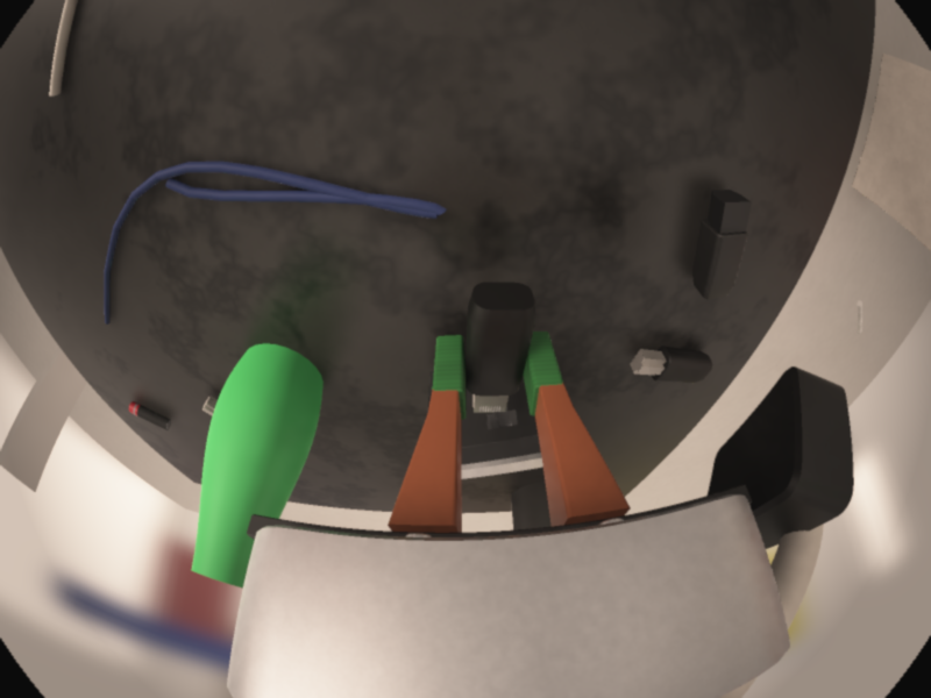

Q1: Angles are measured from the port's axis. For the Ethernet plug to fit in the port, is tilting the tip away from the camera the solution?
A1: No
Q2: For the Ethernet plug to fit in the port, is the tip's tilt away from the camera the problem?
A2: Yes
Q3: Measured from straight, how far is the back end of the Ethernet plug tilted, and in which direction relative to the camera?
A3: 5°, toward the camera
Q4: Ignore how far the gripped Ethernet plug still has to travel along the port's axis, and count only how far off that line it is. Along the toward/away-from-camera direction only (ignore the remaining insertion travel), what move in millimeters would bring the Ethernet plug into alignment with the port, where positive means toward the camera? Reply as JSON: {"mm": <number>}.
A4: {"mm": -1.0}
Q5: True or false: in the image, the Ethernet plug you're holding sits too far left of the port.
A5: True
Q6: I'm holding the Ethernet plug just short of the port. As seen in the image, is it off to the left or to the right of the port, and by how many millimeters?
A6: To the left, 2.7 mm
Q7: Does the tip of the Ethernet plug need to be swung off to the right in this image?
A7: Yes.
